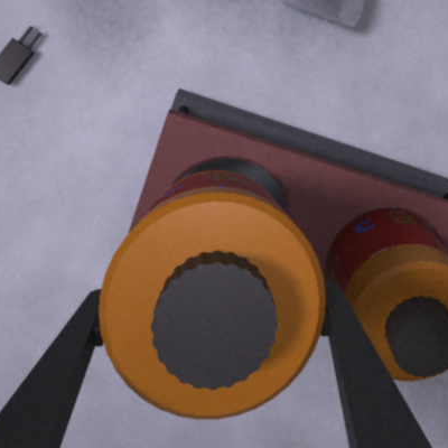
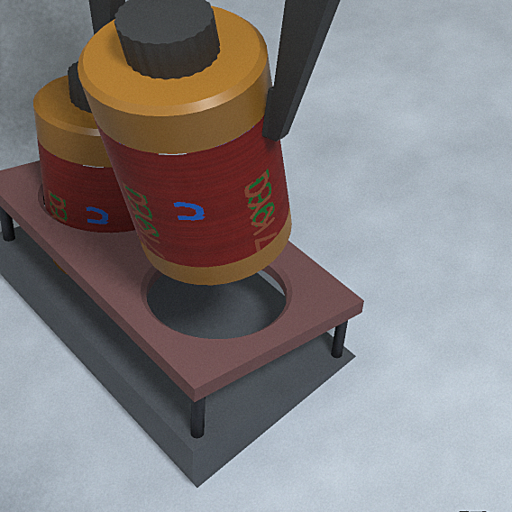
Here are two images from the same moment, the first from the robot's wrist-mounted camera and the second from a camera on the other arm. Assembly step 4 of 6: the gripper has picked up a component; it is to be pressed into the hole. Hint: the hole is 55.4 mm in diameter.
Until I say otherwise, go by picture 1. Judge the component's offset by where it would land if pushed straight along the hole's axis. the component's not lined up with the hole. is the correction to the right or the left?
to the right

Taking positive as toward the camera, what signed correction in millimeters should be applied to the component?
-6.7 mm

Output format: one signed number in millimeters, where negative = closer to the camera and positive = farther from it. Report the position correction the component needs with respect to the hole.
6.7

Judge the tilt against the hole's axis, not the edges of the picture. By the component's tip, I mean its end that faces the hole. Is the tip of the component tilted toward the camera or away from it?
away

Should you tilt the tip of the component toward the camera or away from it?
toward

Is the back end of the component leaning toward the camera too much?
Yes
